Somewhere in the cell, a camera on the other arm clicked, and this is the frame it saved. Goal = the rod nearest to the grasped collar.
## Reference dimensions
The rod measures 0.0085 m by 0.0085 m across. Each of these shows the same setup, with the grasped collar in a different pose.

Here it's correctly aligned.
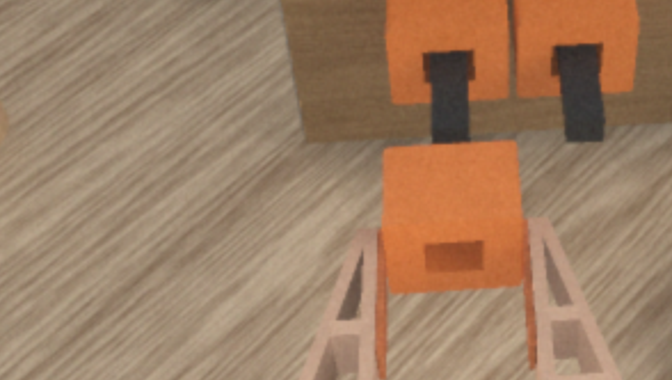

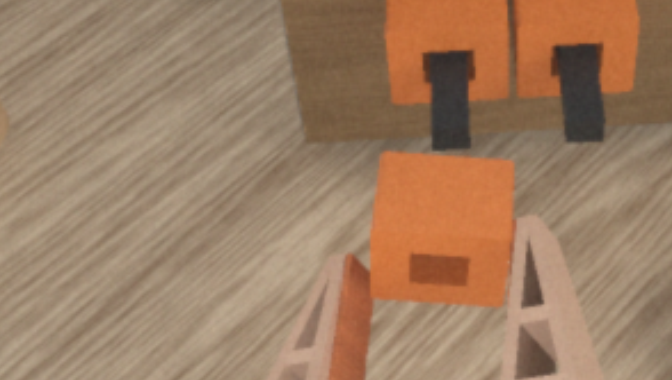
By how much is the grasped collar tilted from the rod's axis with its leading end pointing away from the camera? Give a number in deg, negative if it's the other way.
0

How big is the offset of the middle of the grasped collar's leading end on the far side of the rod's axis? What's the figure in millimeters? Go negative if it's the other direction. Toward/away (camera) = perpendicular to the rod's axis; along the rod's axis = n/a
0.3

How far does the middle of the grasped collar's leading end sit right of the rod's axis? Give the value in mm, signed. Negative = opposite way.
-1.4

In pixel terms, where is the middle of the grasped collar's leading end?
(445, 191)

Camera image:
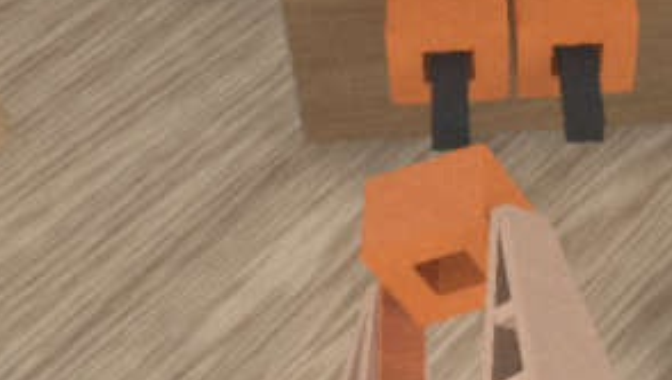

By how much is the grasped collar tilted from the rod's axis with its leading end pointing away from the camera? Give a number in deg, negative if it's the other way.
6

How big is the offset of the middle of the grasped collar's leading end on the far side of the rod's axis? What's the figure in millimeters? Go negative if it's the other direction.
-0.2

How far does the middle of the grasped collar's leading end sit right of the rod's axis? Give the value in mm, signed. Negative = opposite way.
0.1

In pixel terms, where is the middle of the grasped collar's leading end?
(453, 198)
